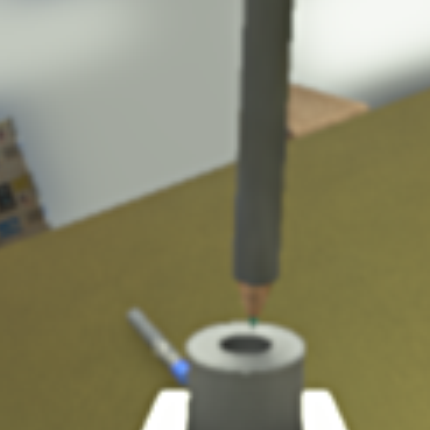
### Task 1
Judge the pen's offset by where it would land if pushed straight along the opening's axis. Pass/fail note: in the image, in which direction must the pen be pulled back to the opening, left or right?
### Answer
Left
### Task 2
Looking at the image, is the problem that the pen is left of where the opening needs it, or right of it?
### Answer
It's right of it.
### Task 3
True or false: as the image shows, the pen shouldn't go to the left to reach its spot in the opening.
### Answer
False
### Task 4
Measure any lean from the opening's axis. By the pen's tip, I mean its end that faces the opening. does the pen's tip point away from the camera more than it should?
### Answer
yes
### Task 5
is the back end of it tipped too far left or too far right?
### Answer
right
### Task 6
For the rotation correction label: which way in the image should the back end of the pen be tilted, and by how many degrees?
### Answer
Left, 2.1°
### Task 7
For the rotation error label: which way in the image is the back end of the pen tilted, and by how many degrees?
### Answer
Right, 2.1°
